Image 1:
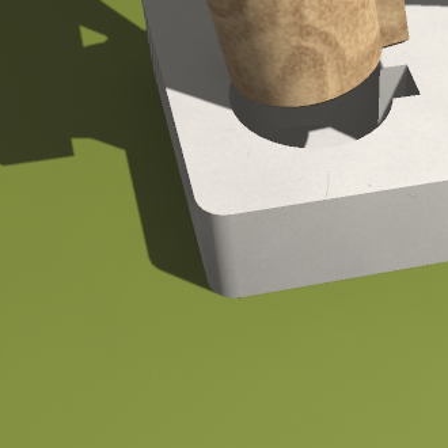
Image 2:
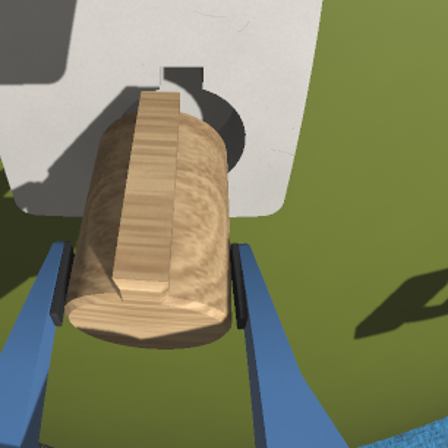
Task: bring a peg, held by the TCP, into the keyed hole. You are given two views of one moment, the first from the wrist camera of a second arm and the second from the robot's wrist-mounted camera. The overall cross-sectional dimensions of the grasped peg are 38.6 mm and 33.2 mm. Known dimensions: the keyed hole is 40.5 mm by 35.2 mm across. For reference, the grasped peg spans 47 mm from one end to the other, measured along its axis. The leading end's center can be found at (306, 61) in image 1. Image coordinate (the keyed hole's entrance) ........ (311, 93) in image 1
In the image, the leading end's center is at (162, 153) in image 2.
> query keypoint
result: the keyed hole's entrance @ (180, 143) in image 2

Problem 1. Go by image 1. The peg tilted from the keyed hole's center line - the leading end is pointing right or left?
right

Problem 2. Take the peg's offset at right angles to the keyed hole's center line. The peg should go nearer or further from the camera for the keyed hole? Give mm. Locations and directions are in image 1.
Nearer, 4.7 mm.

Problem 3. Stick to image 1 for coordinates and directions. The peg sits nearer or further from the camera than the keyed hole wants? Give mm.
Further, 4.7 mm.

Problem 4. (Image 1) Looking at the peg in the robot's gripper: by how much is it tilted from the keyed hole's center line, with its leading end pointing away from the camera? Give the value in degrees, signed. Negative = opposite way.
-1.3
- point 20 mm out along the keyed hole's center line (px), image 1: (308, 6)
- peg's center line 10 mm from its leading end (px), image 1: (296, 17)
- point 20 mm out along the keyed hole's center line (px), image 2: (182, 196)
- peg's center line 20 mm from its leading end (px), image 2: (156, 218)
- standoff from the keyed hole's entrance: 4.4 mm
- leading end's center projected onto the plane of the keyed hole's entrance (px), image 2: (162, 142)
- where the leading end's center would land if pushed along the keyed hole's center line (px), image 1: (307, 79)

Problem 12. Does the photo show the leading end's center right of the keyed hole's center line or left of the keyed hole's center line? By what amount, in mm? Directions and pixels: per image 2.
left, 4.8 mm

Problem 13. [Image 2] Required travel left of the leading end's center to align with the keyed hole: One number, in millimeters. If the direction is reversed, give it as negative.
-4.8
